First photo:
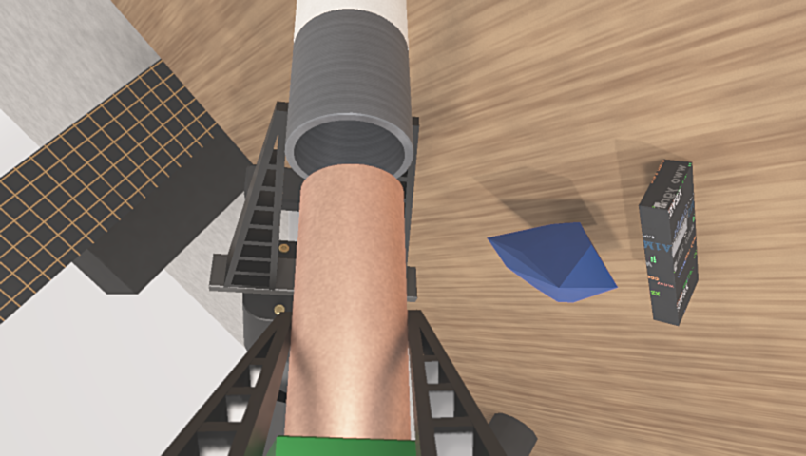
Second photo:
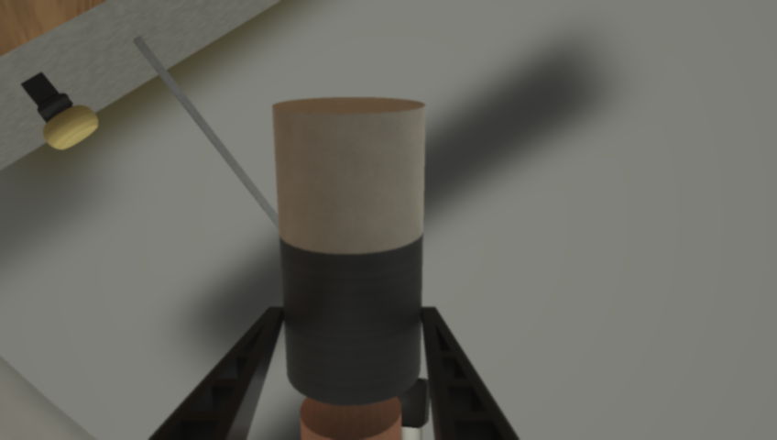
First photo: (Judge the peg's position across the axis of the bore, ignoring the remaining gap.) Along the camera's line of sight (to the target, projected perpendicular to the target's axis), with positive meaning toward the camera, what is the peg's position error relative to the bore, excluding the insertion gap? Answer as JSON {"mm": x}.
{"mm": -1}

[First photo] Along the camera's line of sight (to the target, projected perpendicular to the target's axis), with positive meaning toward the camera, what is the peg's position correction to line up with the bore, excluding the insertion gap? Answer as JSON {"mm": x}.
{"mm": 1}

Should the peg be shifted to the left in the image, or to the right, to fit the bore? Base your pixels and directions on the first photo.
It should be shifted to the left.

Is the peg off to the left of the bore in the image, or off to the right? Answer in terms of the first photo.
It's off to the right.

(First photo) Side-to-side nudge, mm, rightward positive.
-1 mm
